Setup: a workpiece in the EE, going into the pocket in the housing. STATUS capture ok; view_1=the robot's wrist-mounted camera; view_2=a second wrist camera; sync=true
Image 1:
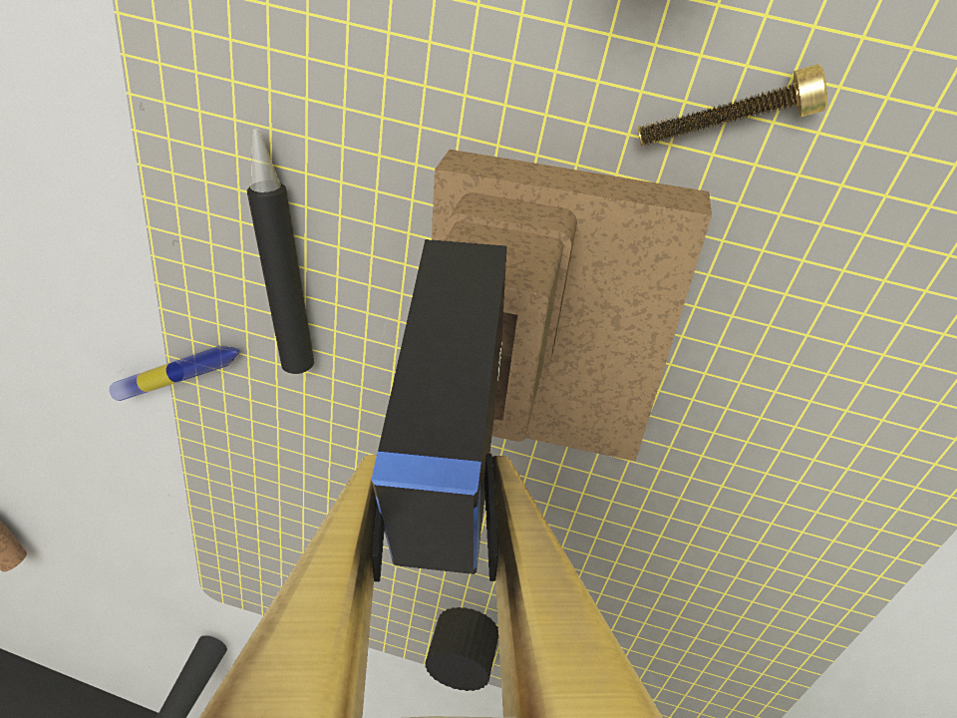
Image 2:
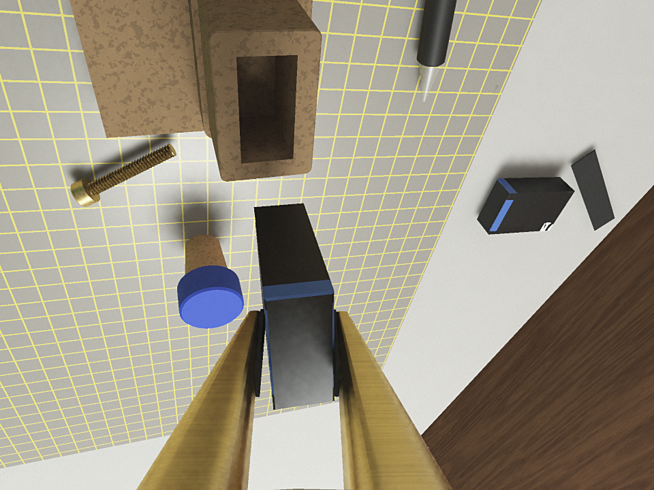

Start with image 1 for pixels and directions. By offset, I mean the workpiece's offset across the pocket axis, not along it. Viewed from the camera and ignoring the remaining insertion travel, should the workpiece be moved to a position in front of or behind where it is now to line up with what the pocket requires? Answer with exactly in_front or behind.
behind

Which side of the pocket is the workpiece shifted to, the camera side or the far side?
The camera side, 33.2 mm.

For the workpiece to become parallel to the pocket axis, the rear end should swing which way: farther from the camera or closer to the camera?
Closer

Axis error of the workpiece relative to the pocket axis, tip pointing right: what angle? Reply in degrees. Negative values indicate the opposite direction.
-10.7

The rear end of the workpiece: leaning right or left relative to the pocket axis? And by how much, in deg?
Right, 10.7°

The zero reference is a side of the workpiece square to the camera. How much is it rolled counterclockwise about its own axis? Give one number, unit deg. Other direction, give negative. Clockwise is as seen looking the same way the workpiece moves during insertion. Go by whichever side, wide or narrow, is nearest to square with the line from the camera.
6.4
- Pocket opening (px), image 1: [477, 364]
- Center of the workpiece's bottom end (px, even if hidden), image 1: [466, 300]
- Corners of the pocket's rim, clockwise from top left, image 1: [448, 301], [517, 314], [502, 420], [441, 407]
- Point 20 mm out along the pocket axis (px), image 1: [458, 414]
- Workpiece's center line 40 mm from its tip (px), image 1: [437, 484]
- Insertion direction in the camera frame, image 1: [0.22, -0.58, 0.79]
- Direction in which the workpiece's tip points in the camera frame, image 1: [0.11, -0.80, 0.60]
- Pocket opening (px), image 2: [267, 112]
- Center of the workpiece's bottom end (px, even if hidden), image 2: [281, 251]
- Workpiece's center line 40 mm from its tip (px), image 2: [297, 331]
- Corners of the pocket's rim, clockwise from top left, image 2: [236, 56], [297, 54], [293, 158], [241, 163]
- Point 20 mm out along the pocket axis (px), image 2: [282, 149]
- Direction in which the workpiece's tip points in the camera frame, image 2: [-0.18, -0.46, 0.87]
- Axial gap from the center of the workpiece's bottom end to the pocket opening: 24.3 mm
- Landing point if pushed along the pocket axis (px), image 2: [266, 203]
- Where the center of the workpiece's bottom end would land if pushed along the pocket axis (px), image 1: [491, 244]
